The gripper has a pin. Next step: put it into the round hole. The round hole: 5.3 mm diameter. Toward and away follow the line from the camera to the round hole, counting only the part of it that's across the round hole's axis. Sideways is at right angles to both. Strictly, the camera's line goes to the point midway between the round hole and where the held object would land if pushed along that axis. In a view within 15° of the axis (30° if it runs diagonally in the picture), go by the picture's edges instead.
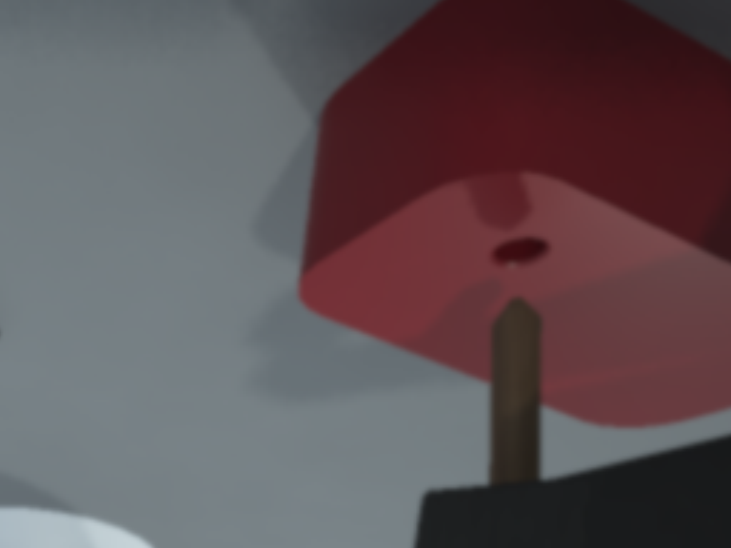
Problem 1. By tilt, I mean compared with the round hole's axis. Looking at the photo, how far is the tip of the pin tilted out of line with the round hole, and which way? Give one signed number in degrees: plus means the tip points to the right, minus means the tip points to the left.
-2.8°
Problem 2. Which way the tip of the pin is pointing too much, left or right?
It points too much to the left.
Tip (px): [516, 299]
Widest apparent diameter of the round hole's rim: 53 px
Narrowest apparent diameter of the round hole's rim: 24 px
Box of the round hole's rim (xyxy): [493, 239, 546, 265]
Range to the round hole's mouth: 14.5 cm
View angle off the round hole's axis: 56.7°
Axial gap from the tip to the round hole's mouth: 6.2 mm
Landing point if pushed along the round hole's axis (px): [520, 255]
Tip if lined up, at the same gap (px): [515, 297]
